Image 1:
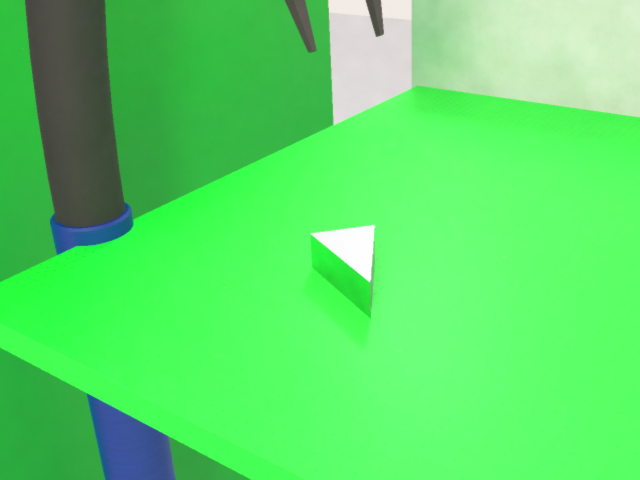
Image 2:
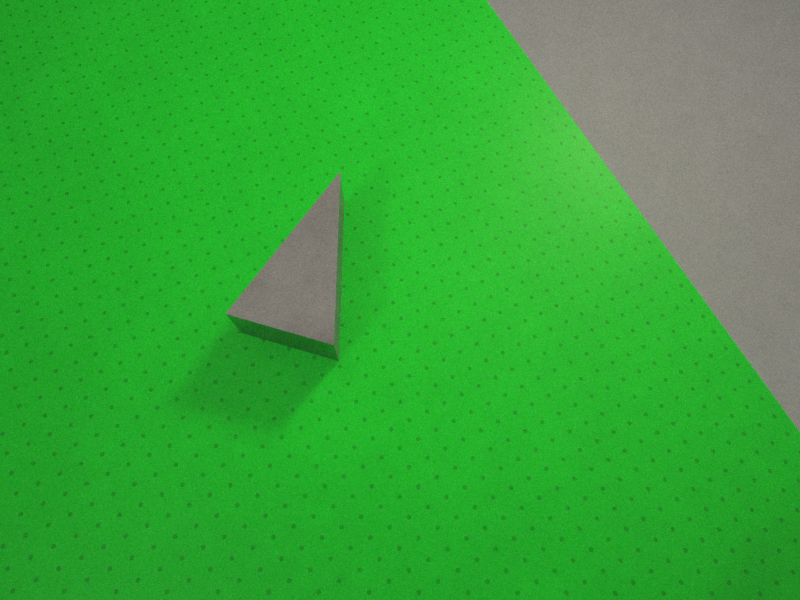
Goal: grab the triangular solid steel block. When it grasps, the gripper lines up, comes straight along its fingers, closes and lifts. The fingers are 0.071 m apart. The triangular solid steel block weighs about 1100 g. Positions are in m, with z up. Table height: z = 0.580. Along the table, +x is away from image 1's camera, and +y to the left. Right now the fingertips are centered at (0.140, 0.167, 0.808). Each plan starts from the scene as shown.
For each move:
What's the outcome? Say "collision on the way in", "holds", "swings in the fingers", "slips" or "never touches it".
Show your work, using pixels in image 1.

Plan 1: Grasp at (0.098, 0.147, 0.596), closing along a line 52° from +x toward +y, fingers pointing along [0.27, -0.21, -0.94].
Open fingertips: (346, 278) and (411, 299)
Their height above the table: 0.016 m
Way in: a finger hits the triangular solid steel block at (342, 259).
Answer: collision on the way in

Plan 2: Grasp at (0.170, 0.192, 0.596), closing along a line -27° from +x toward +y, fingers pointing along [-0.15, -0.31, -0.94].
Open fingertips: (311, 270) and (343, 239)
Their height above the table: 0.016 m
Way in: clear.
The fingers overlap it by 0.025 m from their tips.
They meet a corner or a slope.
That's too steep for friction to hold.
Answer: slips
